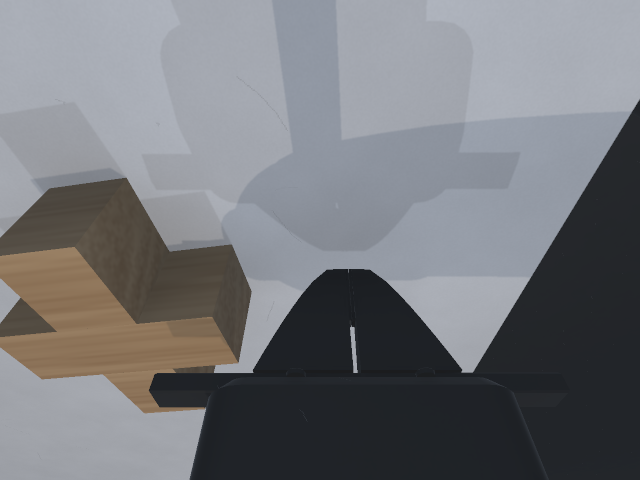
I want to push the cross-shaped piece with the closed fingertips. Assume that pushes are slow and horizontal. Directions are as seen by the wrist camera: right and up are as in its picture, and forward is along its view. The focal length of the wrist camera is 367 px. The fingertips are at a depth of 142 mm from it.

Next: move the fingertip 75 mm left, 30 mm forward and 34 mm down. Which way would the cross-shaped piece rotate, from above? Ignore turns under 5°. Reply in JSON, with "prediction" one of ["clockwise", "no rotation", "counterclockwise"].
{"prediction": "clockwise"}
